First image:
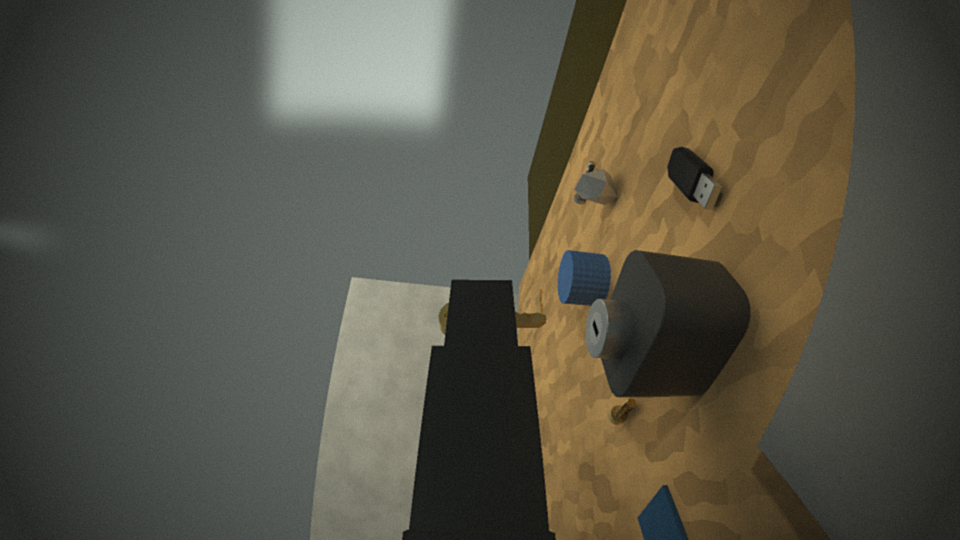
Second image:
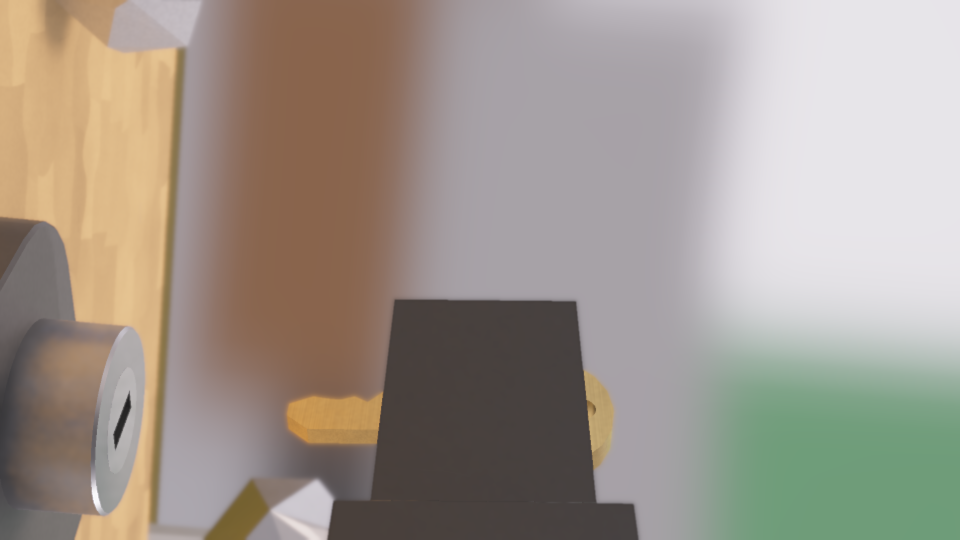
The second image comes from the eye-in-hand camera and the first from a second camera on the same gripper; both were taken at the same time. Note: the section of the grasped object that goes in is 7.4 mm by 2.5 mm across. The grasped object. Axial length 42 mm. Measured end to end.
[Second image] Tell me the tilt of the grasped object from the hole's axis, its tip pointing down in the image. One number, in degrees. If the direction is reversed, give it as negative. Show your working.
Tip at [288, 416]
30 mm back along its center line: [519, 418]
If it were straight, that would be at [517, 436]
The difference has a component of 17.6 px up in the image
At about 7.74 px/mm, that's 17.6 / 7.74 = 2.3 mm
Its tail end leans asin(2.3 / 30) = 4° that way, so its tip points down in the image
Answer: +4
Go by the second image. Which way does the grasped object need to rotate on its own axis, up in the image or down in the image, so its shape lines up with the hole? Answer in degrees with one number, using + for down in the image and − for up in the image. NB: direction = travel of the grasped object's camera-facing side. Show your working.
Across its tip, its midline runs from [287, 408] to [289, 423]
Matched to the hole, that would run from [287, 409] to [289, 423]
So it's rolled about 2° up in the image
Answer: +2
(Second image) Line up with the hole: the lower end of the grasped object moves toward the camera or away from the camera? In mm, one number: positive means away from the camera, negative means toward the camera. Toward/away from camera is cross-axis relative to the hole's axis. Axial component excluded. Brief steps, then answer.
The second image: tip at [288, 416], hole at [122, 420]
The first image: tip at [545, 319], hole at [595, 328]
Let g be the gap along the axis, d the offset away from the second image's camera, and s the offset downward in the second image
s ≈ -2.3 mm
In the second image it looks 20.4 mm out along the axis: 0.97 g + 0.23 d = 20.4
In the first image it looks -2.2 mm across the axis (down is positive): -1.0 d - 0.07 s = -2.2
Solving: g = 20.5 mm, d = 2.4 mm
Answer: -2.4
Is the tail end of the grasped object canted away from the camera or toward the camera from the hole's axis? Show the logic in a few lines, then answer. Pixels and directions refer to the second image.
If it were straight, the grasped object would be seen about 85° from end-on
It's seen about 80° from end-on
Its tail end leans 85 - 80 = 5° toward the camera, so its tip points away from the camera
Answer: Toward
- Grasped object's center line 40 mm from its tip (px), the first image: [444, 318]
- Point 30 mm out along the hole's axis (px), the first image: [522, 323]
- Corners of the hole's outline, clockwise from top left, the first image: [594, 319], [599, 332], [596, 337], [592, 324]
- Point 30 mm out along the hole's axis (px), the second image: [359, 440]
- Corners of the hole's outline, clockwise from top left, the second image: [129, 389], [131, 407], [114, 451], [112, 434]
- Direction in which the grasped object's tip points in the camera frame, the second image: [-1.00, -0.01, 0.00]
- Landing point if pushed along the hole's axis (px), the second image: [128, 402]
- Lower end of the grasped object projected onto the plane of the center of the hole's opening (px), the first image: [593, 322]
